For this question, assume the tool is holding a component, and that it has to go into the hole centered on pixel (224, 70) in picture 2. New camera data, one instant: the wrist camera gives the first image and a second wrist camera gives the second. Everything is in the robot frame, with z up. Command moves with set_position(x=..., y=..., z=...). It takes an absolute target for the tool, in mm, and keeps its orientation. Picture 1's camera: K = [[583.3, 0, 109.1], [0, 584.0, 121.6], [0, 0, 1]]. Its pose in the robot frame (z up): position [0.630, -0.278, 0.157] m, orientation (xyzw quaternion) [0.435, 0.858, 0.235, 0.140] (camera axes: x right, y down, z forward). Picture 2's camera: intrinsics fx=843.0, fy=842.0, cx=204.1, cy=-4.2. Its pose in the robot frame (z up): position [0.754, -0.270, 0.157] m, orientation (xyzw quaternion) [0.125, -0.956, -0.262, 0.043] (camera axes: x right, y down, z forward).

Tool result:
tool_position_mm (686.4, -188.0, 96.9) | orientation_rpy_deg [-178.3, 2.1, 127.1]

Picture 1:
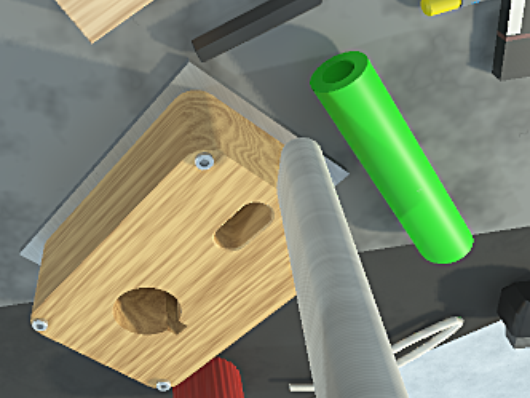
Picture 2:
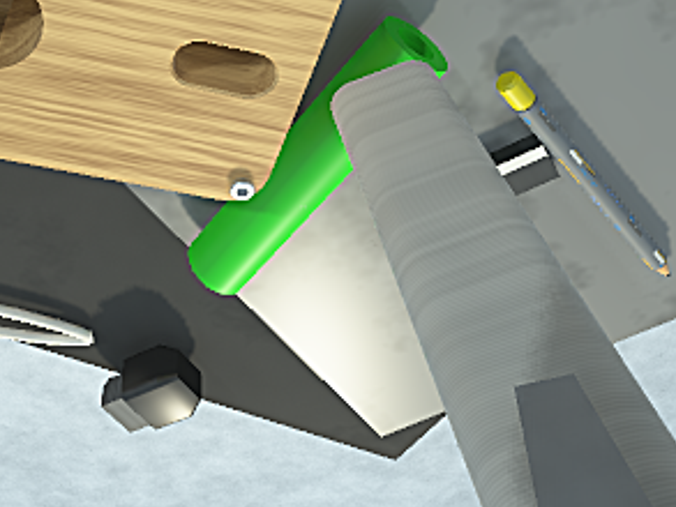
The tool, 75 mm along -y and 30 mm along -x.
set_position(x=656.4, y=-263.0, z=96.9)
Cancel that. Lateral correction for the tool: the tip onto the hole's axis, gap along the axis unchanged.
set_position(x=718.8, y=-178.6, z=96.9)
